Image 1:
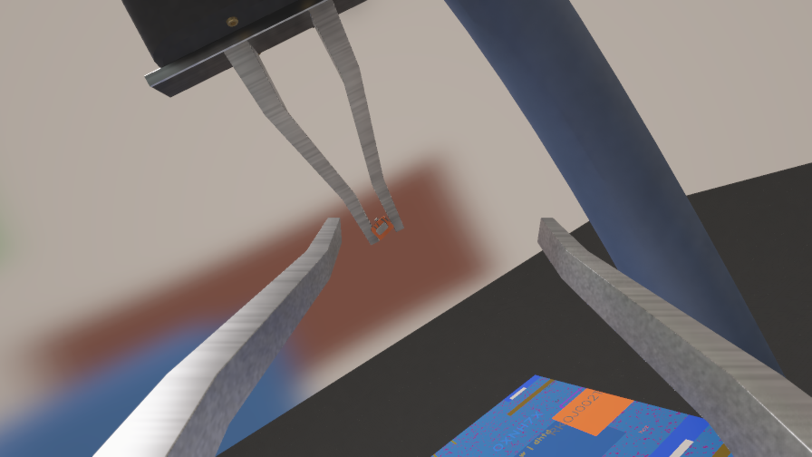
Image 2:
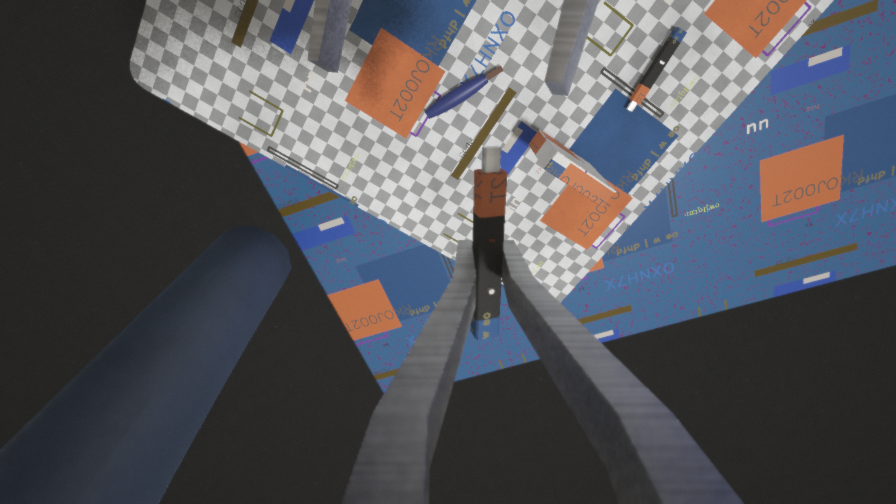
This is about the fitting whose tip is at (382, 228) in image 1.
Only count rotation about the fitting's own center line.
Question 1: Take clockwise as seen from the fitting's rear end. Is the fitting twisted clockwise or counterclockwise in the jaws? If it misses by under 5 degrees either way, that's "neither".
Clockwise

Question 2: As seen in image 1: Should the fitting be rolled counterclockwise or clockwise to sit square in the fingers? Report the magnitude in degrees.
Clockwise, 18 degrees
